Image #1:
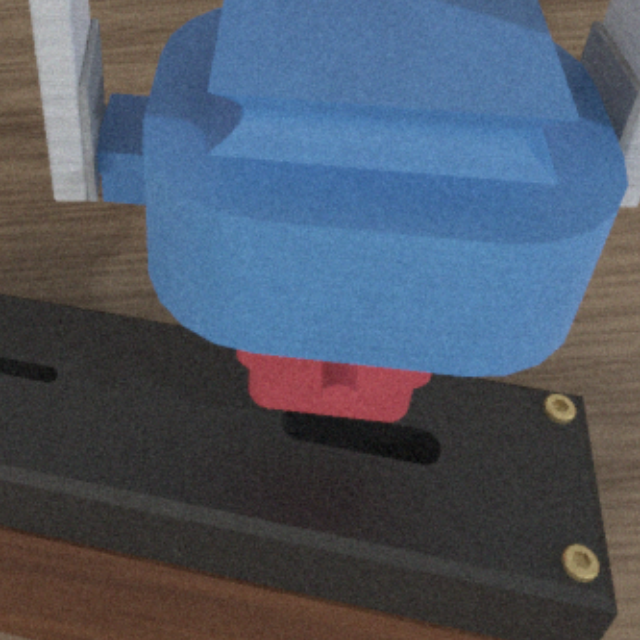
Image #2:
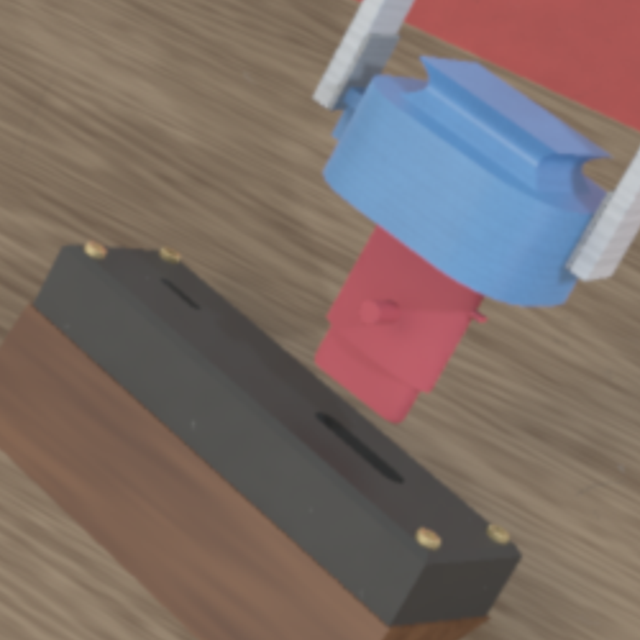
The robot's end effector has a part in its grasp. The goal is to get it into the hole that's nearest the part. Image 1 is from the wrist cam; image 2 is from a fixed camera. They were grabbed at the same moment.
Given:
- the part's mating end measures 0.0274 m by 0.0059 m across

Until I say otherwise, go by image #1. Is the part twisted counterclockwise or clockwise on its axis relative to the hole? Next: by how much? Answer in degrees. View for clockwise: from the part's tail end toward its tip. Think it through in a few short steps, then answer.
Across its tip, its midline runs from (253, 392) to (401, 409)
Matched to the hole, that would run from (253, 386) to (401, 414)
So it's rolled about 5° counterclockwise
Final answer: counterclockwise, 5 deg
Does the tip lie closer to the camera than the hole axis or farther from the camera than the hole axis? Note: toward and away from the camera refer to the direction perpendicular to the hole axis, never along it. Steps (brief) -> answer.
Image #1: tip at (326, 400), hole at (360, 434)
Image #2: tip at (356, 391), hole at (359, 447)
Let g be the gap along the axis, d the offset away from image #1's camera, and s the offset to the right in image #1
s ≈ -6.8 mm
In image #1 it looks 3.8 mm out along the axis: 0.54 g + 0.84 d + 0.03 s = 3.8
In image #2 it looks 10.9 mm out along the axis: 0.94 g + 0.28 d - 0.2 s = 10.9
Solving: g = 10.8 mm, d = -2.2 mm
Final answer: closer
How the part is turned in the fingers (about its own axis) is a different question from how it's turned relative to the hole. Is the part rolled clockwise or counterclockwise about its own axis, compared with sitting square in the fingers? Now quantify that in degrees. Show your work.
Across its tip, its midline runs from (253, 392) to (401, 409)
Square in the fingers, that would run from (253, 399) to (400, 401)
So it's rolled about 7° clockwise
Final answer: clockwise, 7 deg
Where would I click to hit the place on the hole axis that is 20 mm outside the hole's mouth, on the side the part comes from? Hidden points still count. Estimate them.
(373, 367)
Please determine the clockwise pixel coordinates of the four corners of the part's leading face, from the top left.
(254, 378), (400, 395), (402, 423), (252, 406)
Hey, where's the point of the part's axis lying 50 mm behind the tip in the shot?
(359, 192)
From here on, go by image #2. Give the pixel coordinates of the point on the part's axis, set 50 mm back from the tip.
(460, 206)
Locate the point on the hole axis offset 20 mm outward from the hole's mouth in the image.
(400, 375)
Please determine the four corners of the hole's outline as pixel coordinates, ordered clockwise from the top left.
(310, 412), (328, 412), (409, 482), (391, 483)
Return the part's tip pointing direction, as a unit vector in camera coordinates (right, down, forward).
[-0.44, 0.82, 0.37]
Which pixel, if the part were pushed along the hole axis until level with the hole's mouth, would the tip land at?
(335, 430)
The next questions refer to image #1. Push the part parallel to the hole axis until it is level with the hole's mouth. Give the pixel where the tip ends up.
(320, 435)
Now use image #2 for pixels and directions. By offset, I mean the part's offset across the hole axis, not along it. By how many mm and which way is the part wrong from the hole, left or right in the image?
6.8 mm left
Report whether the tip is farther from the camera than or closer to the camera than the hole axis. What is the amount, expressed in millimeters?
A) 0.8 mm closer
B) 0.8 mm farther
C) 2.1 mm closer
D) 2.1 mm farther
D
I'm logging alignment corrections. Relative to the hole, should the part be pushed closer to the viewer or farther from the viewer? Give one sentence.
It should be pushed closer to the viewer.
